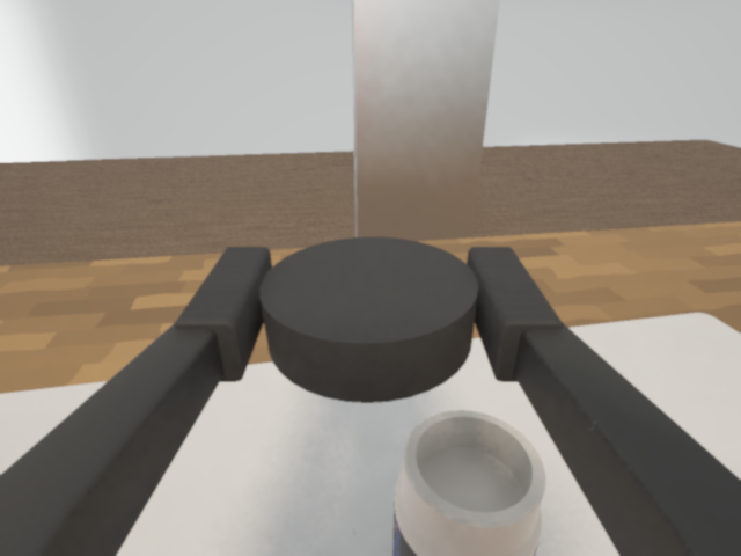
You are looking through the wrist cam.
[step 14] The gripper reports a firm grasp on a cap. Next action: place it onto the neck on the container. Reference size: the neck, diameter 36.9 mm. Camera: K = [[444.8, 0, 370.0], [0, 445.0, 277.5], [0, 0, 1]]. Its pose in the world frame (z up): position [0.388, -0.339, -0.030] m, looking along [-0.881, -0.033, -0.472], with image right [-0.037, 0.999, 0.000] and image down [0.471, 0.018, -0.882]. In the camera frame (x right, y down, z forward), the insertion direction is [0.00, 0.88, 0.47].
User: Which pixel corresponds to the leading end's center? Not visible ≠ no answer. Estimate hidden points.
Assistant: (370, 331)

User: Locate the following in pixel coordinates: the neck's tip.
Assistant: (472, 459)

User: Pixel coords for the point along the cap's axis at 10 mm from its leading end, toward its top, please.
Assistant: (368, 291)

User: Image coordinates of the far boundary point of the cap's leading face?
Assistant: (383, 283)

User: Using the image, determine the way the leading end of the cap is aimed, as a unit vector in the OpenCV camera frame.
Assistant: [0.02, 0.88, 0.47]

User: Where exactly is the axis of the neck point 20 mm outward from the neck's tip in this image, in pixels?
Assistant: (481, 402)

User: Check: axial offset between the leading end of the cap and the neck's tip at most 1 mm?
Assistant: no

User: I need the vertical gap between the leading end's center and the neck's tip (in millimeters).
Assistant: 42.5

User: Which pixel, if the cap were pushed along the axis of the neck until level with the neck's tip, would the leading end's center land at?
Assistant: (370, 466)

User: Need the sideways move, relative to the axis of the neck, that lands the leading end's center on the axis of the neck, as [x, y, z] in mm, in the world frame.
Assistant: [-3.3, 27.2, 0.0]

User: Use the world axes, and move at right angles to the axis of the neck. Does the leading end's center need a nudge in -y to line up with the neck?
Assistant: no

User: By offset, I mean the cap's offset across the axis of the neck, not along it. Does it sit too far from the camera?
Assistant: No.

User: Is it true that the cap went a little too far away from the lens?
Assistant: No

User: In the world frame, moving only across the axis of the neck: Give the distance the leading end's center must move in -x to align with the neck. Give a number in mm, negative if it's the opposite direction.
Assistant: 3.3

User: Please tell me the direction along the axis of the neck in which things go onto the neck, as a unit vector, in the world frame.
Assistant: [0.00, 0.00, -1.00]

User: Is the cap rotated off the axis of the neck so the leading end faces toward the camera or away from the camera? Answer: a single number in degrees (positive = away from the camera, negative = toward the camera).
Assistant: 0
